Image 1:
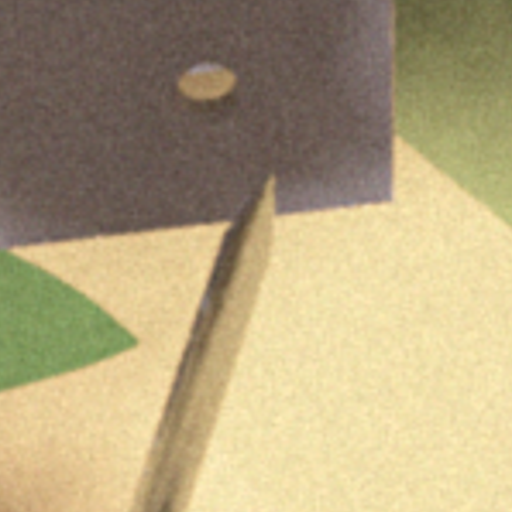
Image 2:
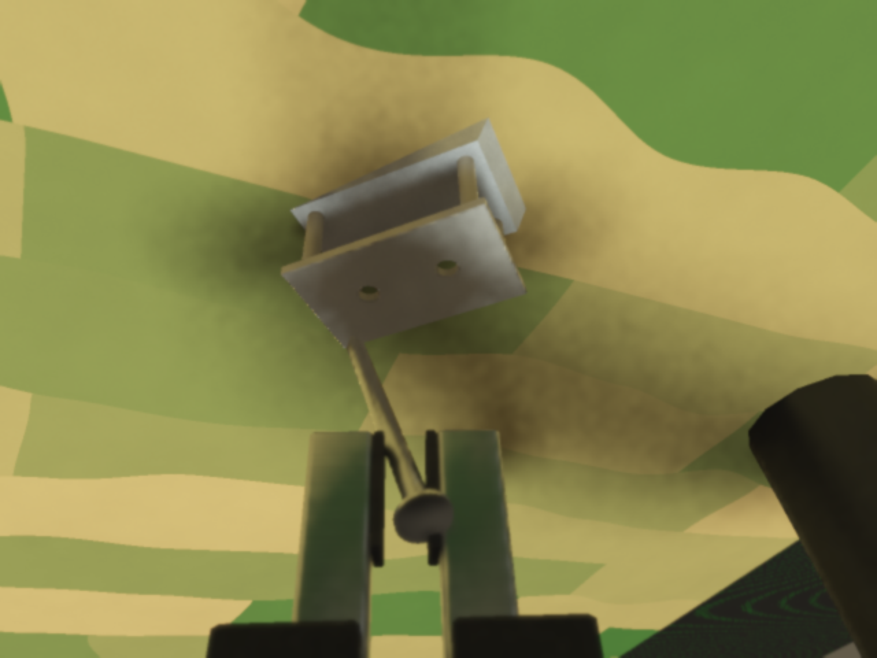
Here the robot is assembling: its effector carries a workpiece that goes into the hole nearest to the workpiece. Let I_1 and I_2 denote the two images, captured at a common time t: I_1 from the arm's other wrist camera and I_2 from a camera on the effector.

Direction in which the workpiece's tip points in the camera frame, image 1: [0.31, -0.90, 0.31]
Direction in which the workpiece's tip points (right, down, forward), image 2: [-0.27, -0.39, 0.88]
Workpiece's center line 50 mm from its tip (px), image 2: [389, 431]
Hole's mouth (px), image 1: [208, 94]
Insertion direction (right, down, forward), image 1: [-0.04, -0.76, 0.64]
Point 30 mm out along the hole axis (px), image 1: [231, 306]
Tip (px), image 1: [270, 176]
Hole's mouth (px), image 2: [368, 294]
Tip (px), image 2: [351, 336]
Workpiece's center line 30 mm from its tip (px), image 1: [172, 467]

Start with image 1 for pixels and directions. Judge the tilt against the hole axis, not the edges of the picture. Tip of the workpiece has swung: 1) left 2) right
2

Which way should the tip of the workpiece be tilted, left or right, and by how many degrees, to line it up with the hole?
Left, 23 degrees

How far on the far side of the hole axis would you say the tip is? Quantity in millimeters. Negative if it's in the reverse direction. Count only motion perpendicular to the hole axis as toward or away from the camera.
0
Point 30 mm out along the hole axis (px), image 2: [365, 380]

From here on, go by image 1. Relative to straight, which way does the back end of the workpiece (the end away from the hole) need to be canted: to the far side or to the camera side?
Camera side

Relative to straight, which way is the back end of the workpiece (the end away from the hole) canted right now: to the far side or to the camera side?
Far side
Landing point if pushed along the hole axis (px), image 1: [257, 86]
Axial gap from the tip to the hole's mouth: 14 mm
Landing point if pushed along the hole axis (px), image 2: [353, 300]

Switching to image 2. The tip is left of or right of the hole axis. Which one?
Left

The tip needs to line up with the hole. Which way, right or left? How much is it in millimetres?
Right, 4 mm
